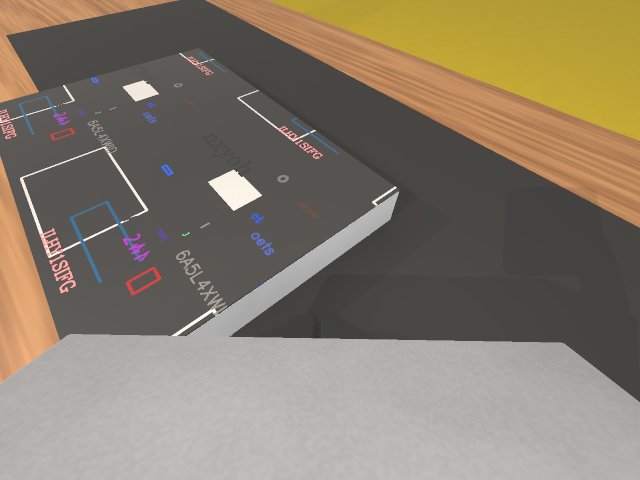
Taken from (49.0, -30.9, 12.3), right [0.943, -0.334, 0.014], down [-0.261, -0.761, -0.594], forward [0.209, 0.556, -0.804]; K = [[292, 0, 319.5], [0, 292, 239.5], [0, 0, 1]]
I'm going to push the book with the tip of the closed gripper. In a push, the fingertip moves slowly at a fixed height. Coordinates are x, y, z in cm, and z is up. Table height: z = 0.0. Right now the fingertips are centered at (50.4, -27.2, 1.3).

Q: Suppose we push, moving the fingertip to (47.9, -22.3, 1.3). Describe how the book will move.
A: It slides along with almost no turn.

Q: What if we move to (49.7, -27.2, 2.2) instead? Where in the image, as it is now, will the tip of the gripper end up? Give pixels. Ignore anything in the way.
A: (301, 322)
